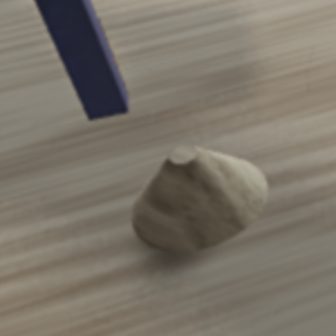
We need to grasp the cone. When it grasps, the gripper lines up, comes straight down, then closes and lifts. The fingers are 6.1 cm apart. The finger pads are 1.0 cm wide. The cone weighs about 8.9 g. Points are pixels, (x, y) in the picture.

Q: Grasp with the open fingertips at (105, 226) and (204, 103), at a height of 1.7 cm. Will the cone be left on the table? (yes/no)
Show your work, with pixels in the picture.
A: Way in: clear.
The fingers overlap it by 0.3 cm from their tips.
They meet a corner or a slope.
That's too steep for friction to hold.
Answer: yes
